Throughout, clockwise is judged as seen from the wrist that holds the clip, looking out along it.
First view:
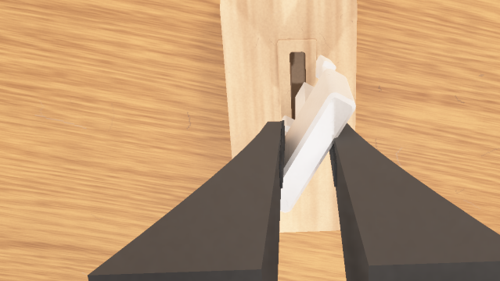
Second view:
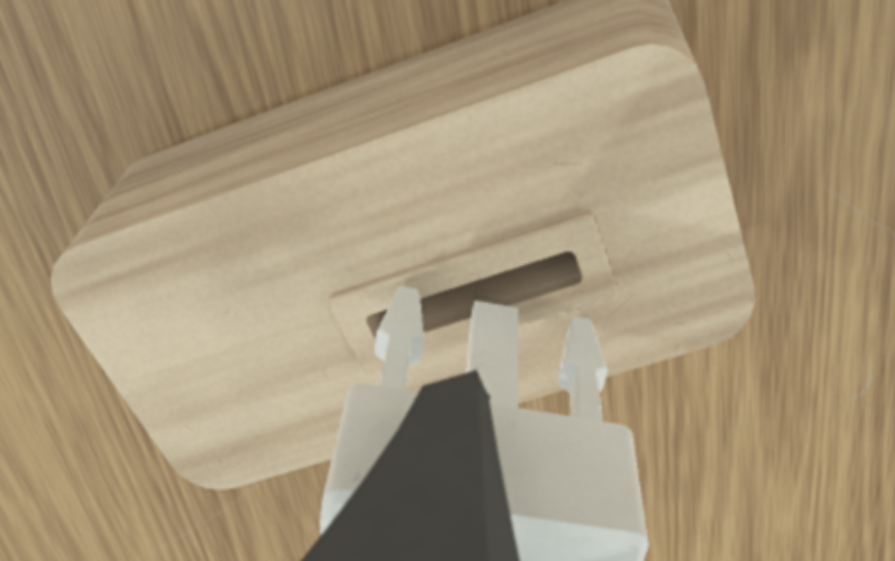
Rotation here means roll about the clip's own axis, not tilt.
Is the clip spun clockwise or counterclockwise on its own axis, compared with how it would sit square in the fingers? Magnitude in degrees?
31° clockwise
